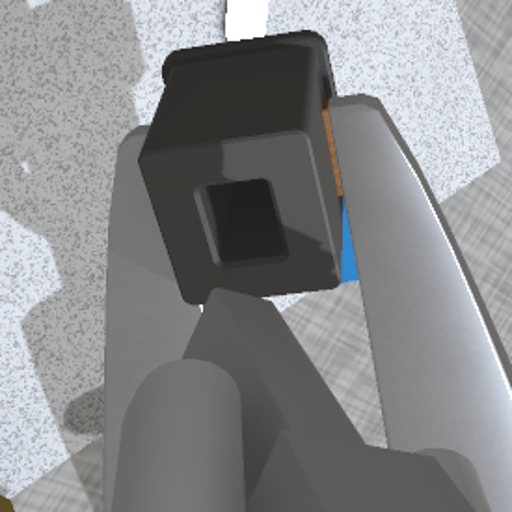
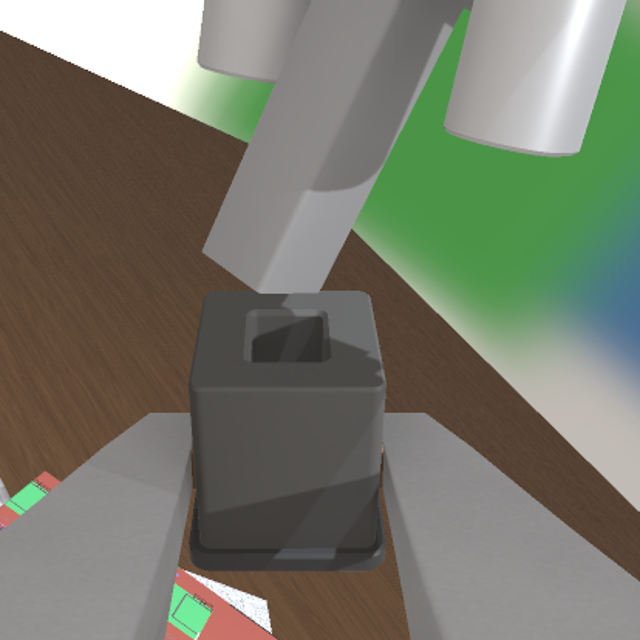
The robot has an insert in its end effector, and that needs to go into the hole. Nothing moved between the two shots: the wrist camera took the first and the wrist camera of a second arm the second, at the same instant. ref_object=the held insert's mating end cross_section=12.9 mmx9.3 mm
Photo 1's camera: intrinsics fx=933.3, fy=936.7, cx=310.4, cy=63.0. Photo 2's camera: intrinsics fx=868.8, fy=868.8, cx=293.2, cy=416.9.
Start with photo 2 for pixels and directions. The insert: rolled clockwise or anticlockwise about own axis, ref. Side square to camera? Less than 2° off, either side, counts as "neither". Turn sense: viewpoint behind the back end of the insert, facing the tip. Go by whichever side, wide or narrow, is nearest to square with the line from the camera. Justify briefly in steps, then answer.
Across its tip, its midline runs from (234, 251) to (292, 293)
Square to the camera, that would run from (225, 254) to (299, 290)
So it's rolled about 31° clockwise
Answer: clockwise

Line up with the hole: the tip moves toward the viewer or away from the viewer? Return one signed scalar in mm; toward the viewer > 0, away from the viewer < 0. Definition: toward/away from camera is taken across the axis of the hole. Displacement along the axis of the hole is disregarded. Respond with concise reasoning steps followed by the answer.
Photo 2: tip at (262, 272), hole at (287, 334)
Photo 1: tip at (225, 338), hole at (242, 224)
Let g be the gap along the axis, d the offset away from photo 2's camera, and s the offset to the right in photo 2
s ≈ -2.9 mm
In photo 2 it looks 7.1 mm out along the axis: 0.88 g + 0.47 d + 0.01 s = 7.1
In photo 1 it looks 14.8 mm out along the axis: 0.62 g - 0.73 d - 0.29 s = 14.8
Solving: g = 12.6 mm, d = -8.4 mm
Answer: -8.4

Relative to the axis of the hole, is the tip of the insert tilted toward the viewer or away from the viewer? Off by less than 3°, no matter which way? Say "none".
toward

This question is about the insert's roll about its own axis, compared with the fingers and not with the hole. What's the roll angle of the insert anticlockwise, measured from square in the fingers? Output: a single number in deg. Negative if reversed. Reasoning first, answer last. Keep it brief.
Across its tip, its midline runs from (234, 251) to (292, 293)
Square in the fingers, that would run from (234, 251) to (291, 293)
So it's rolled about 2° anticlockwise
Answer: +2

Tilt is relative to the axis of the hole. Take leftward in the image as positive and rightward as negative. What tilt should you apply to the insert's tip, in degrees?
-25°

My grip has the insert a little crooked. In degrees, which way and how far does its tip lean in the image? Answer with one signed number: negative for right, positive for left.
25°

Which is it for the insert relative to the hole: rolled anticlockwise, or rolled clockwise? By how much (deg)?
clockwise, 38°

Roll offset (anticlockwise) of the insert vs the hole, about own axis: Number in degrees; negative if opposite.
-38
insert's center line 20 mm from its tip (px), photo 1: (274, 431)
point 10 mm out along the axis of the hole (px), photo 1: (233, 272)
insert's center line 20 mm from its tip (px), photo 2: (341, 105)
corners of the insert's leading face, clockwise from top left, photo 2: (199, 250), (265, 253), (321, 292), (259, 294)
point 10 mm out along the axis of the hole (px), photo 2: (287, 263)
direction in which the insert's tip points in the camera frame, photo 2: [-0.43, 0.81, 0.40]
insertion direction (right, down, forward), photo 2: [0.00, 0.83, 0.55]
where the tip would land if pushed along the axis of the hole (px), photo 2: (264, 367)
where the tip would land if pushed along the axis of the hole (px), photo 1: (236, 274)

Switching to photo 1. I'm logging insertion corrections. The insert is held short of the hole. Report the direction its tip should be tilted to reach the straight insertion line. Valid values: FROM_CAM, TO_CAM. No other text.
TO_CAM

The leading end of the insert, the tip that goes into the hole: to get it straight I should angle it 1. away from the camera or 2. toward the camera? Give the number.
2
